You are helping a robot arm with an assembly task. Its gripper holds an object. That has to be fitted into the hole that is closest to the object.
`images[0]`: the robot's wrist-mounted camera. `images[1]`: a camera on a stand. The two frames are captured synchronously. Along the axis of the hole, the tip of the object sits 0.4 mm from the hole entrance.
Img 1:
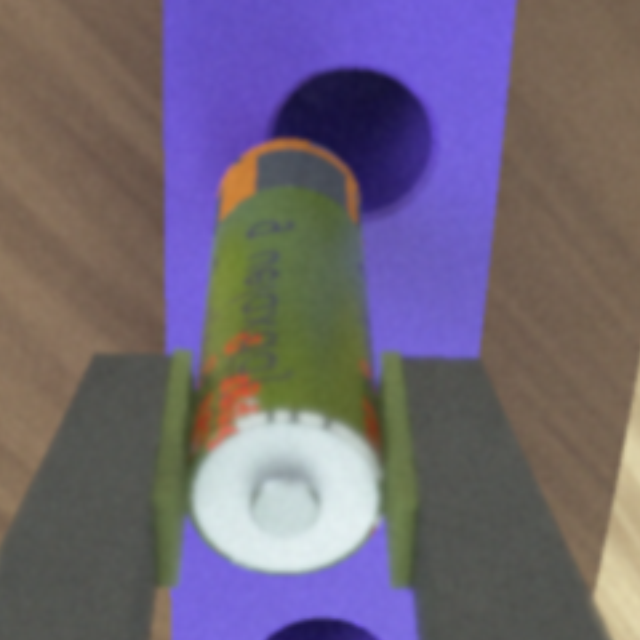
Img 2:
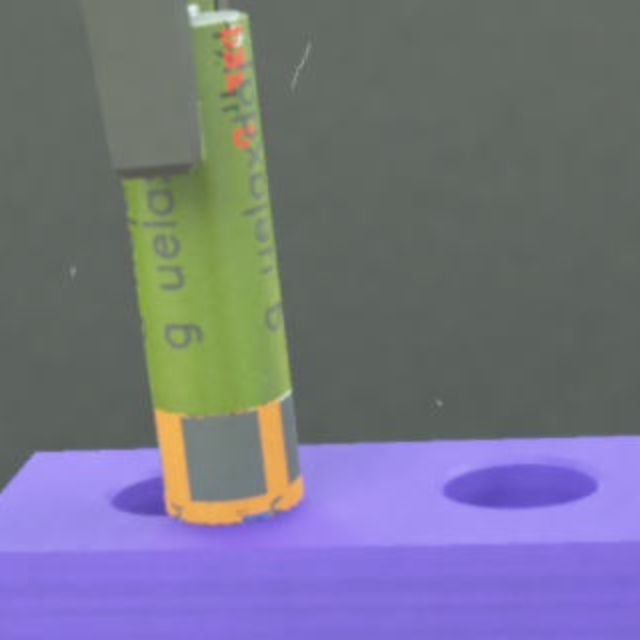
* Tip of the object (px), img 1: [288, 204]
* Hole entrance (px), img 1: [352, 145]
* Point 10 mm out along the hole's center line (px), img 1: [357, 190]
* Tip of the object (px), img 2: [235, 503]
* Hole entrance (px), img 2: [185, 489]
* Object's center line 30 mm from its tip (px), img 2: [199, 220]
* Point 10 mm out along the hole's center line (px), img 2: [177, 399]
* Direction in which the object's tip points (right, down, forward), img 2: [0.12, 0.97, 0.23]
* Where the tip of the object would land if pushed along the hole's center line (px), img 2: [235, 506]
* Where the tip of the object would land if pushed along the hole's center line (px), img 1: [288, 202]

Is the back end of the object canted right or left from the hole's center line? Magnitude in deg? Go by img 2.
Left, 2°

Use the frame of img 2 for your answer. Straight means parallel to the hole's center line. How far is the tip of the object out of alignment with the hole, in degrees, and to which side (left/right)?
2 degrees, right

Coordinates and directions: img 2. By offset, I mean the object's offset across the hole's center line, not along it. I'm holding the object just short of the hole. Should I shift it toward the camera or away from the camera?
I should shift it away from the camera.

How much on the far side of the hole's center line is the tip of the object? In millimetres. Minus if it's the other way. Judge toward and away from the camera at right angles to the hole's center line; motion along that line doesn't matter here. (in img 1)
6
